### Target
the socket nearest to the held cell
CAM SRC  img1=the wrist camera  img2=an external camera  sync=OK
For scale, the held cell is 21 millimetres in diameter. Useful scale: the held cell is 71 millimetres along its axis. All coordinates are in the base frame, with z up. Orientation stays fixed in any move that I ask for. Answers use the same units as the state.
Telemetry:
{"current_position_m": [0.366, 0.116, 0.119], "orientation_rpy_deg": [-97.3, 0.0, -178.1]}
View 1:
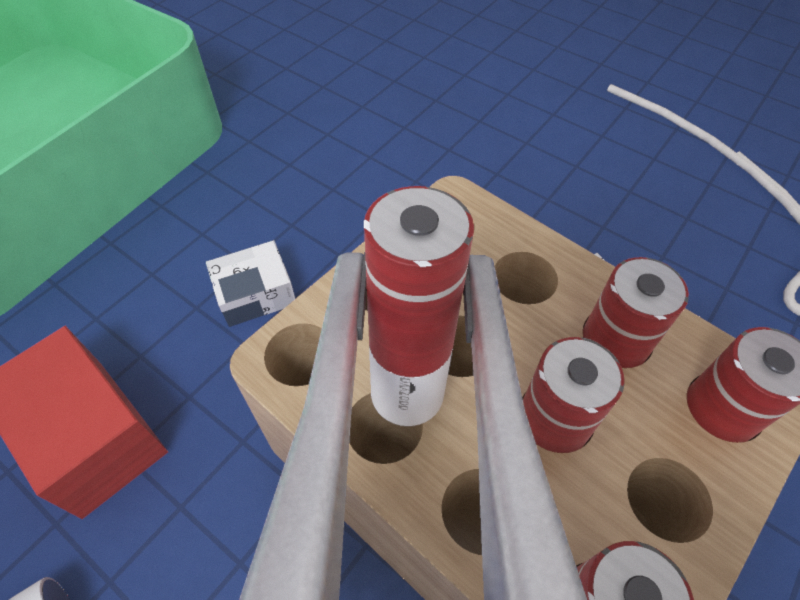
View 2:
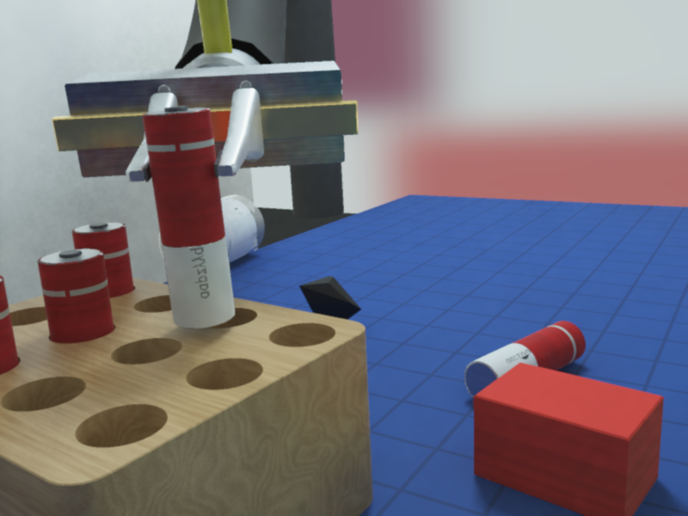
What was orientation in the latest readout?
[-97.3, 0.0, -178.1]
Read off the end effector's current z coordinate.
0.119 m
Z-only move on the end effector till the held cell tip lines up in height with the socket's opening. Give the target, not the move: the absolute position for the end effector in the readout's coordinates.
[0.366, 0.116, 0.115]
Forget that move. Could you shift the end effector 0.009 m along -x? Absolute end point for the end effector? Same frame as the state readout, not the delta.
[0.357, 0.116, 0.119]
